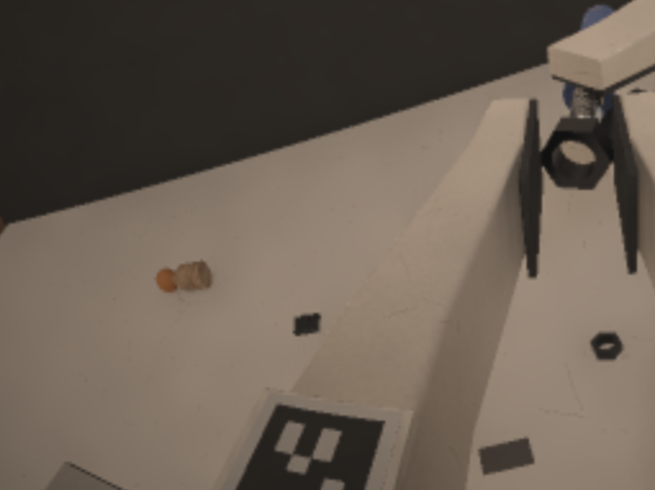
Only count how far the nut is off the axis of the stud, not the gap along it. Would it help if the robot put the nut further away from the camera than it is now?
Yes

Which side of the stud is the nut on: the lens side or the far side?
the lens side
